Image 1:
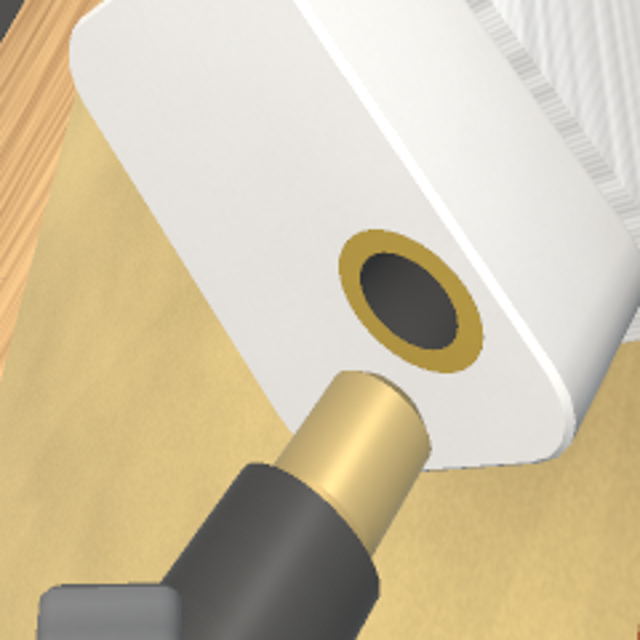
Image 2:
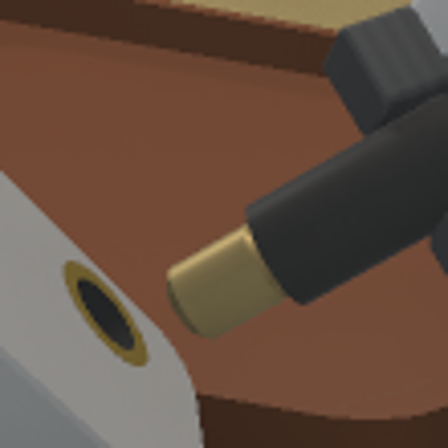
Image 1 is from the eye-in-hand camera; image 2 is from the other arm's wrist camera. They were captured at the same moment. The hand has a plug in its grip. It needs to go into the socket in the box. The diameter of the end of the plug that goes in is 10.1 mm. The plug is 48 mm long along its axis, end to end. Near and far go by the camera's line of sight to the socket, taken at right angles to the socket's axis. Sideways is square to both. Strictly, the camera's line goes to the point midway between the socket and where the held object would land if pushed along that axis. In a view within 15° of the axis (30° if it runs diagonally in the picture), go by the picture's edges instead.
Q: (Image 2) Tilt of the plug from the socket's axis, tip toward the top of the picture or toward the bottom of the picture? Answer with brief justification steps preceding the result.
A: Tip at (183, 309)
30 mm back along its center line: (387, 192)
If it were straight, that would be at (375, 171)
The difference has a component of 24.1 px toward the bottom of the picture
At about 8.6 px/mm, that's 24.1 / 8.6 = 2.8 mm
Its back end leans asin(2.8 / 30) = 5° that way, so its tip points toward the top of the picture
So: up

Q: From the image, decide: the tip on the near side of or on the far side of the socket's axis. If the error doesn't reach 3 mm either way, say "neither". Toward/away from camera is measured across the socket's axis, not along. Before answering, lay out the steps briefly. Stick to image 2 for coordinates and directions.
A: Image 2: tip at (183, 309), socket at (106, 314)
Image 1: tip at (388, 404), socket at (407, 300)
Let g be the gap along the axis, d the offset away from image 2's camera, and s the offset downward in image 2
s ≈ 4.8 mm
In image 2 it looks 8.1 mm out along the axis: 0.95 g + 0.32 d = 8.1
In image 1 it looks 3.9 mm across the axis (right is positive): 0.78 d + 0.62 s = 3.9
Solving: g = 8.1 mm, d = 1.2 mm
So: neither
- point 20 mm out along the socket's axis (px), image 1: (294, 449)
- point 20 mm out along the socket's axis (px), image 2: (232, 223)
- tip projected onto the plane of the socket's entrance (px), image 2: (132, 344)
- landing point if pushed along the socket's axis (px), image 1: (428, 347)

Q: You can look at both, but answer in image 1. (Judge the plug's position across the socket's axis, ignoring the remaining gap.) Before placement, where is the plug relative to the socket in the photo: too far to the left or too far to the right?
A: It's too far to the right.
